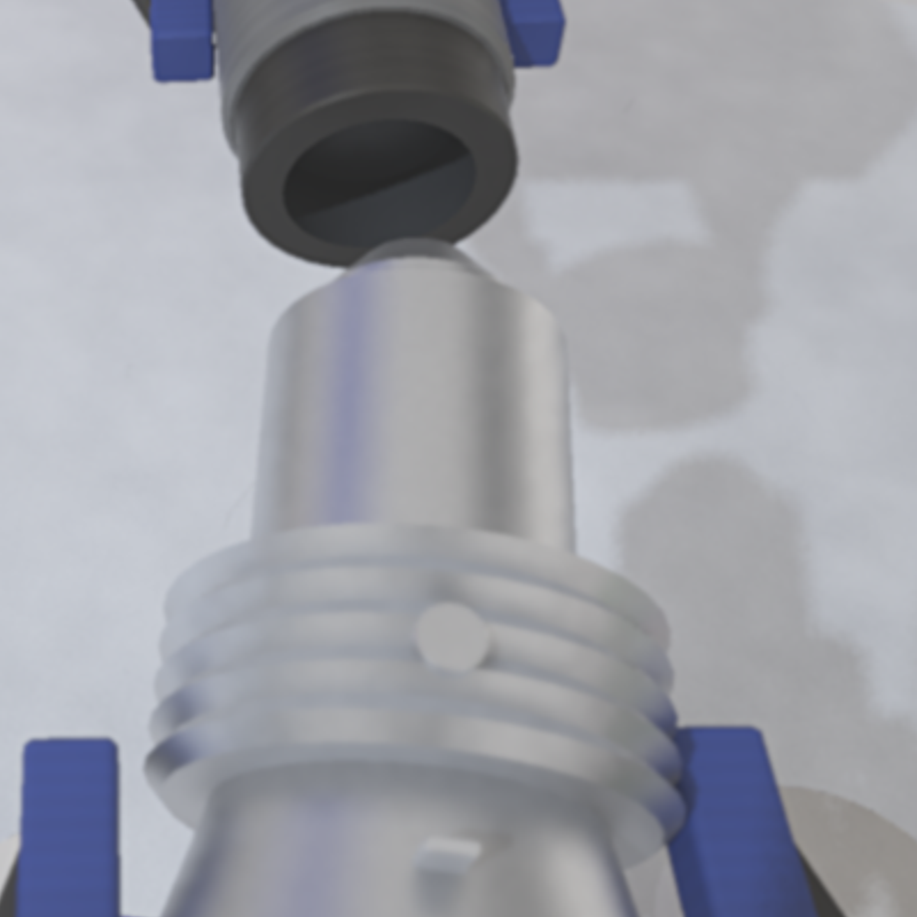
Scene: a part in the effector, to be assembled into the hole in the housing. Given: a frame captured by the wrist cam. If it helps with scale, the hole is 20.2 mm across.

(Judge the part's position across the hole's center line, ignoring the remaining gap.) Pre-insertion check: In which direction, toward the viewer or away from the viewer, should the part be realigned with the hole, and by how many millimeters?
Away from the viewer, 4 mm
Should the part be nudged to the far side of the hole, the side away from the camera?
Yes
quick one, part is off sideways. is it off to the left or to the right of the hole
to the right
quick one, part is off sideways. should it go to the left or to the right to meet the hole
to the left
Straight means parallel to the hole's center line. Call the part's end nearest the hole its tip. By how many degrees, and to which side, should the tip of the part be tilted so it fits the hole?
8° to the left
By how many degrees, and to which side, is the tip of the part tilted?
8° to the right
